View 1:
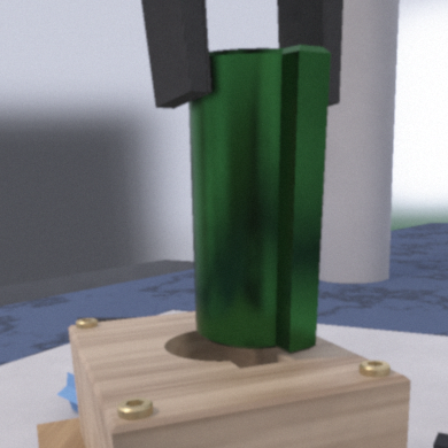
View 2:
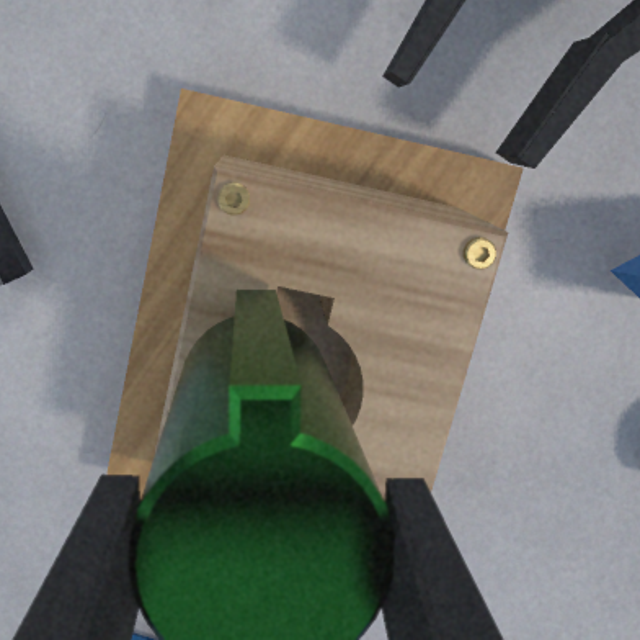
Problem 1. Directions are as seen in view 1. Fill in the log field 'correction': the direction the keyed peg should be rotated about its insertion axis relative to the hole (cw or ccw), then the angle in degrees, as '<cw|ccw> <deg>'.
cw 12

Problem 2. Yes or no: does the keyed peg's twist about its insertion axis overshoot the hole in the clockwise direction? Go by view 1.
No

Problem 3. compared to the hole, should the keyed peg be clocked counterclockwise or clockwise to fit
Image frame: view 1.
clockwise

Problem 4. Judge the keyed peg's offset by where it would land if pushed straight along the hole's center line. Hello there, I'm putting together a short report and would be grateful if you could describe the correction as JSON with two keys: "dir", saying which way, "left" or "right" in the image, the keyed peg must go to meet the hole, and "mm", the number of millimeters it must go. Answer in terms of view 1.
{"dir": "left", "mm": 7}

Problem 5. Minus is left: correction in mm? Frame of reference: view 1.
-7 mm

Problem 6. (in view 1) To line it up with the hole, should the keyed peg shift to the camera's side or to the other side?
the camera's side

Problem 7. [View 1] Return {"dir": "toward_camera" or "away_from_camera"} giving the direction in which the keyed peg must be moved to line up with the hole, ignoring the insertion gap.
{"dir": "toward_camera"}

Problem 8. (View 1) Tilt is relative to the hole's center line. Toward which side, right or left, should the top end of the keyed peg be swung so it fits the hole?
left

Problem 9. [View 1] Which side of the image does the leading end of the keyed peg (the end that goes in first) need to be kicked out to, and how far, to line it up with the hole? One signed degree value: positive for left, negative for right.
-2°

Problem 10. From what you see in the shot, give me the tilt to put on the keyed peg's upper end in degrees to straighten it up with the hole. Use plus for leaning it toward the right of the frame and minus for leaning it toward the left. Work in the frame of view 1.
-2°

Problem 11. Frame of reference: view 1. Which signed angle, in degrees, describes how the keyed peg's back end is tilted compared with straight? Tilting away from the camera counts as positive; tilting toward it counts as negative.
-5°
